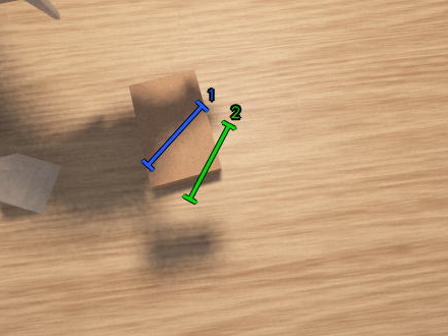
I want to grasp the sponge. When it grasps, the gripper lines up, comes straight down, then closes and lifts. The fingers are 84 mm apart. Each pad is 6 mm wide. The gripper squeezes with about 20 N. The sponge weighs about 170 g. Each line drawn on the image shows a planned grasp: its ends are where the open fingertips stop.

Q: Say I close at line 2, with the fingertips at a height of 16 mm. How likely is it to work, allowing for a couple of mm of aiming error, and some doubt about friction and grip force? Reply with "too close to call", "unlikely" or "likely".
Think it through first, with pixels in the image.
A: Open fingertips: (189, 199) and (228, 125)
Way in: clear.
The fingers overlap it by 13 mm from their tips.
They meet a corner or a slope.
That's too steep for friction to hold.
Answer: unlikely
